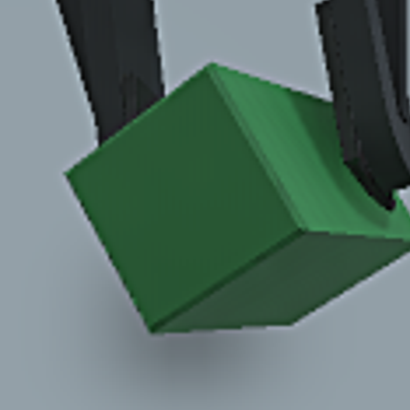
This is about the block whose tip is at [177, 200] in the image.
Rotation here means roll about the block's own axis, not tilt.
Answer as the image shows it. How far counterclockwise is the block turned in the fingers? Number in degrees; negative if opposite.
+16
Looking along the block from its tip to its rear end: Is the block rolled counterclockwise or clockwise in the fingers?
Counterclockwise
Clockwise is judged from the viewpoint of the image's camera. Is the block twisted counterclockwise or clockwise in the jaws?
Counterclockwise
